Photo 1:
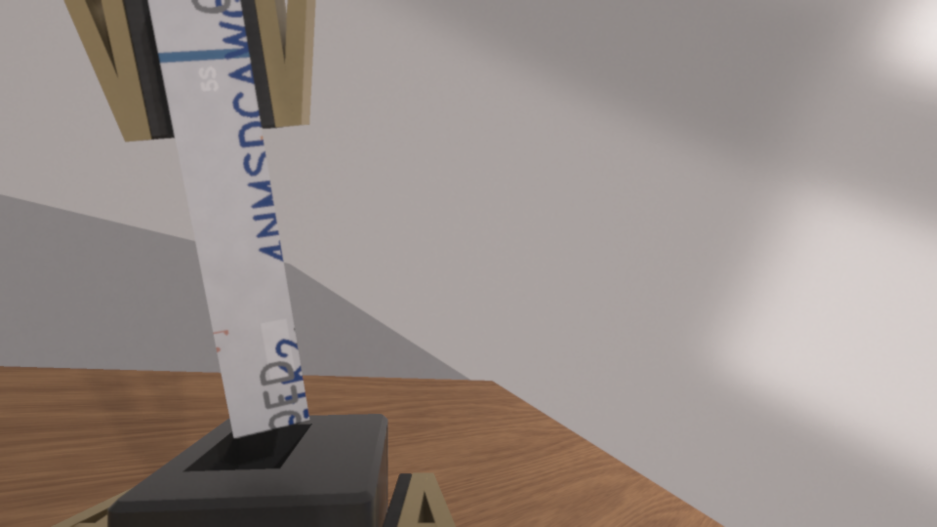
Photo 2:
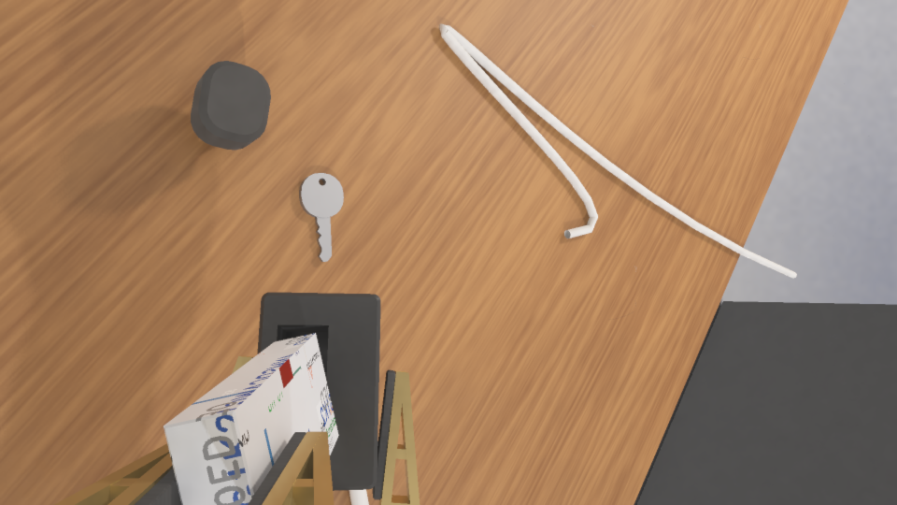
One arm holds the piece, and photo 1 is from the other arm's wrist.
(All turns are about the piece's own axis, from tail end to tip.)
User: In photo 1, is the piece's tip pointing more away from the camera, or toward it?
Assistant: away
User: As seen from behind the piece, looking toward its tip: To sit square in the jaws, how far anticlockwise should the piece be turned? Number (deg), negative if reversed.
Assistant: -13
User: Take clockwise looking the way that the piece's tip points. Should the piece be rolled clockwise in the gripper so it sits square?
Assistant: yes
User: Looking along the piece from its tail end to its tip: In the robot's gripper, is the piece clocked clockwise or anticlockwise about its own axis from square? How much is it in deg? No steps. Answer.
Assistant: anticlockwise, 13°
